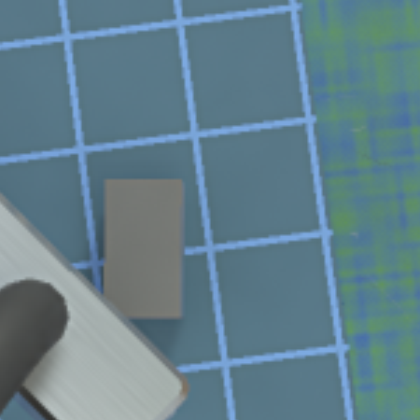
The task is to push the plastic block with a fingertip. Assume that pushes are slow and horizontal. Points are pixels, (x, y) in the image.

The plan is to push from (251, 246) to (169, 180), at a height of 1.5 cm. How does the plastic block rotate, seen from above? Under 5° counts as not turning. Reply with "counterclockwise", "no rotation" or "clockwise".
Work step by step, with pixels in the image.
In the image, it goes mostly left.
The center of mass is at (145, 250).
The push's line passes above the center of mass.
Pushing left, above the center of mass, turns it counterclockwise.
Answer: counterclockwise
